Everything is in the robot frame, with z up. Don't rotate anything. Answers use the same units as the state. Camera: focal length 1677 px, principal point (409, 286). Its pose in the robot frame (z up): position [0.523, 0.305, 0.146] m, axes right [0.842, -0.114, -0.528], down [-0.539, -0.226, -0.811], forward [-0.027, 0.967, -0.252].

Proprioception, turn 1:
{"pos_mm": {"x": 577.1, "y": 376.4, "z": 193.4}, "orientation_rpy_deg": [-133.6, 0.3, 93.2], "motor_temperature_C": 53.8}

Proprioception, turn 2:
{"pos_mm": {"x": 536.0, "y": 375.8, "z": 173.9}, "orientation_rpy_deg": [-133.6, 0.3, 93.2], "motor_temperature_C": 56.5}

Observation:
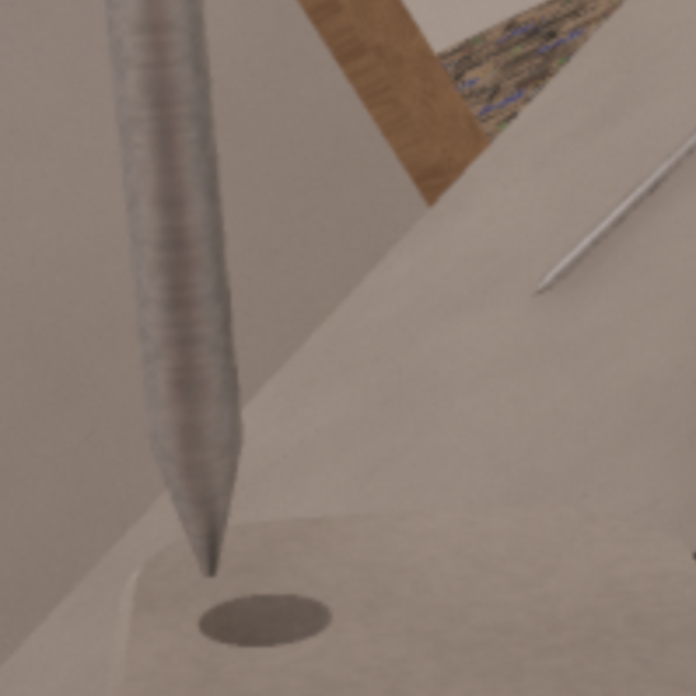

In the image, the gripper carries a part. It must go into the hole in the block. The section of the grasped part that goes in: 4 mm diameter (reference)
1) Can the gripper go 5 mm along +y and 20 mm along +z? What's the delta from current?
{"x": 0.0, "y": 5.0, "z": 20.0}
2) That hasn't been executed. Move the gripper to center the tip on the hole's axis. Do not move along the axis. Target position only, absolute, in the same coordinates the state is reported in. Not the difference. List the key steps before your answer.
Now at {"x": 536.0, "y": 375.8, "z": 173.9}
Move by {"x": 2.0, "y": -3.2, "z": -1.1}
x: 536.0 + 2.0 = 538.0
y: 375.8 - 3.2 = 372.6
z: 173.9 - 1.1 = 172.8
Answer: {"x": 538.0, "y": 372.6, "z": 172.8}
